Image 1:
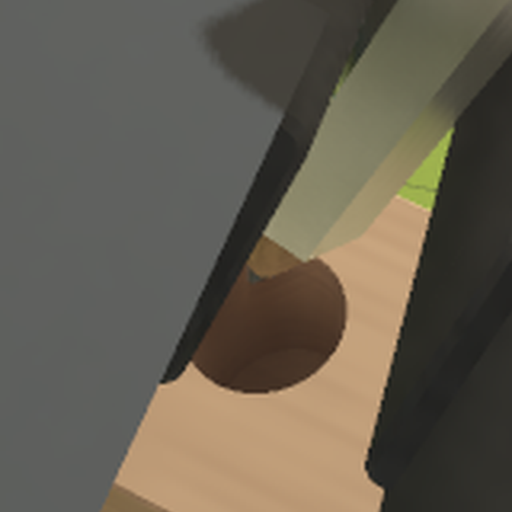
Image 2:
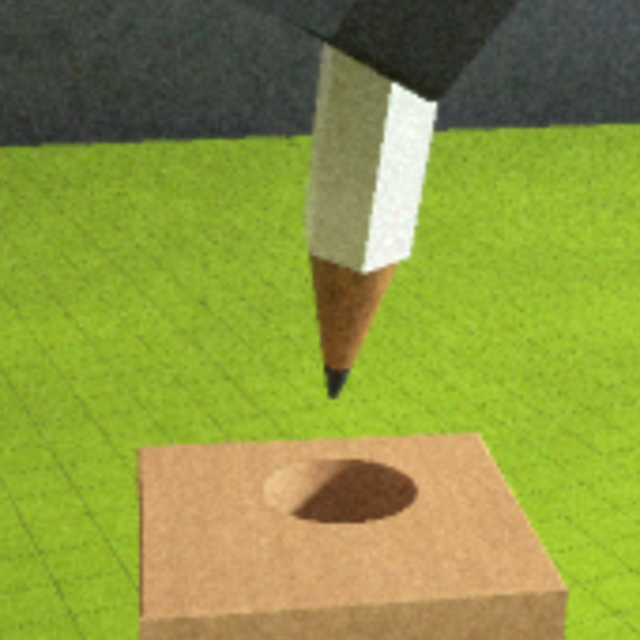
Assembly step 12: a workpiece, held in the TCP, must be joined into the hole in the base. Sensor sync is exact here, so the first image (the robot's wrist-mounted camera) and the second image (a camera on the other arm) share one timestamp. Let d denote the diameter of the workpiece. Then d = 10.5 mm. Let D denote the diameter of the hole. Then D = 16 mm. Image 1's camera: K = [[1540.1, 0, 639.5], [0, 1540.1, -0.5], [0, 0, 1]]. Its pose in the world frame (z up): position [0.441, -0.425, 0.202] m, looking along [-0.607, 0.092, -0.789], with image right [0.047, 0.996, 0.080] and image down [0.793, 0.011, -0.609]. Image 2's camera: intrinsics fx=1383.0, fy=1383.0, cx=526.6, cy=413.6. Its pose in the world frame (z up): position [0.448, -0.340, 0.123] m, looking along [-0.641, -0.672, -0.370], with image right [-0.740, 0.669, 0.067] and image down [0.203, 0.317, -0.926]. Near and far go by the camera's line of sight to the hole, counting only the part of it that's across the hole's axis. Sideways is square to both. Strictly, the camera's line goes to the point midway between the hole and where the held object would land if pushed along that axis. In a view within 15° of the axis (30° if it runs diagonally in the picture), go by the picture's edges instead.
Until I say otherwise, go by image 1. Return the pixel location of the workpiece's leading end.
(253, 277)
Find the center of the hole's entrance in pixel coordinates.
(264, 316)
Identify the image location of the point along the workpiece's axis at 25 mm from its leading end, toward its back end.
(325, 176)
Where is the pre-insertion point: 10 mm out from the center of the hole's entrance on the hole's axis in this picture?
(252, 268)
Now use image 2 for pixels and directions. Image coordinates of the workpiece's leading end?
(333, 396)
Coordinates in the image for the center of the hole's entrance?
(340, 489)
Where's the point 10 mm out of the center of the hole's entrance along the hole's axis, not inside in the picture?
(342, 400)
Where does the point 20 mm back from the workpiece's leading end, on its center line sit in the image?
(356, 234)
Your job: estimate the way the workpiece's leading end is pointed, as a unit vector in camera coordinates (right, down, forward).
[-0.20, 0.73, 0.66]
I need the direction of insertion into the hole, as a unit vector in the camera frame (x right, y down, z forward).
[-0.07, 0.93, 0.37]
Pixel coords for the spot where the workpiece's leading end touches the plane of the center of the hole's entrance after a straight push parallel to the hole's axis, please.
(331, 493)
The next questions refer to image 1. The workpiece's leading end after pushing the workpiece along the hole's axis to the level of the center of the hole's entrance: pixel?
(266, 329)
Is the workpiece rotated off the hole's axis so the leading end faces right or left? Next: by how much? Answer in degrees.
17° left
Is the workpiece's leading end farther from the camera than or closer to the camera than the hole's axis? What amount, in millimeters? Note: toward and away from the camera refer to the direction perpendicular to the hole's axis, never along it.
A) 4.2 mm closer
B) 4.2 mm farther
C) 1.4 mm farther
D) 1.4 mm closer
D
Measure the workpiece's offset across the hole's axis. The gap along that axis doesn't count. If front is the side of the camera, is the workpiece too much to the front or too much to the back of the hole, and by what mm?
Too much to the front, 1.4 mm.
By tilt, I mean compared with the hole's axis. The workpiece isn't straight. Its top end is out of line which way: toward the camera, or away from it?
toward
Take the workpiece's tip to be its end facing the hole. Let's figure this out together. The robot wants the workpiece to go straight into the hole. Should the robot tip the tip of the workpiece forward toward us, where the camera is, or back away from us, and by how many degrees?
Forward toward us, 14 degrees.
